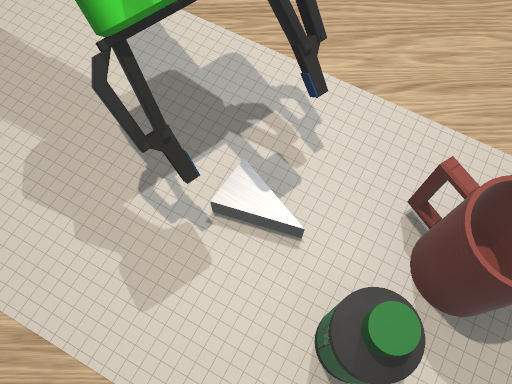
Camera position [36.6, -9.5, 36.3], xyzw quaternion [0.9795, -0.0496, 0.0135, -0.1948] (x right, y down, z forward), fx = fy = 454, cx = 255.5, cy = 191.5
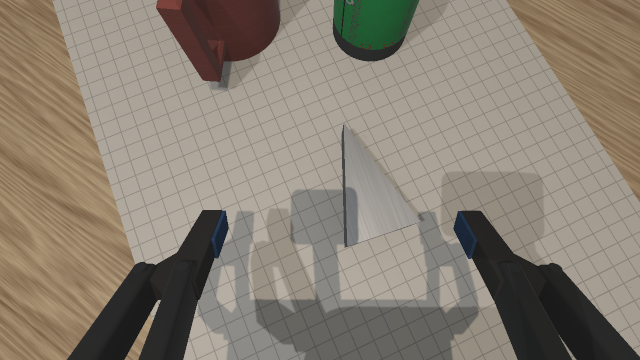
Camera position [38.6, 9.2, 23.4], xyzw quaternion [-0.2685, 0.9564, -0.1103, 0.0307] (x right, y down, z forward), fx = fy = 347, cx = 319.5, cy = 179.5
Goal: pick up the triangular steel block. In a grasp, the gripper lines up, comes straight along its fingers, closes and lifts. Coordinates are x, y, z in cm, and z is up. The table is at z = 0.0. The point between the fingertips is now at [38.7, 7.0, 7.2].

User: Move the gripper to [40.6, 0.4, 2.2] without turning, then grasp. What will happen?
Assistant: It swings in the fingers, since they grip too far from its center of mass.

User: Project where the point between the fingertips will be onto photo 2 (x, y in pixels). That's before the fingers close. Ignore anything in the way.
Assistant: [363, 127]

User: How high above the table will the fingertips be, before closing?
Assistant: 2.2 cm

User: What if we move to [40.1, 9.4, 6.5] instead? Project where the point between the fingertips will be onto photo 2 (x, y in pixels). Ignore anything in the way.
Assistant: [290, 248]

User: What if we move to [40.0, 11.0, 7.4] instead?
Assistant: [271, 279]

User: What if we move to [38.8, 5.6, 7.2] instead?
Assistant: [355, 193]

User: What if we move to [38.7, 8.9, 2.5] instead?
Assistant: [320, 256]

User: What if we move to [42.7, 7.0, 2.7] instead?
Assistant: [280, 194]

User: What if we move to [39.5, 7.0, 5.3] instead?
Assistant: [326, 216]

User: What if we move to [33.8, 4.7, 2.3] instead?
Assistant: [425, 238]

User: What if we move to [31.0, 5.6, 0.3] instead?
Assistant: [449, 275]
